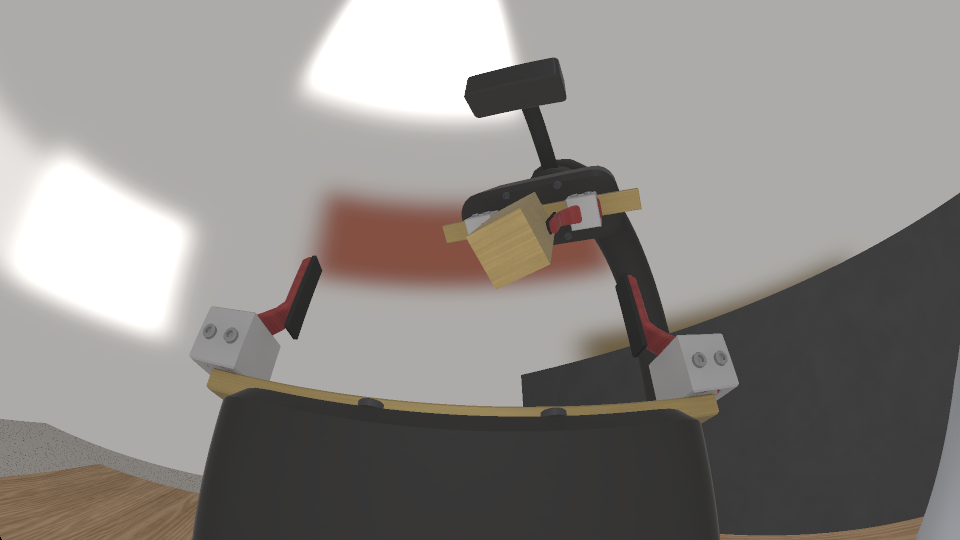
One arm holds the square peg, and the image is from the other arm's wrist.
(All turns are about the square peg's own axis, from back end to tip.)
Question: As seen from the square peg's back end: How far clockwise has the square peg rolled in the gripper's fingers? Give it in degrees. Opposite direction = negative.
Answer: 16
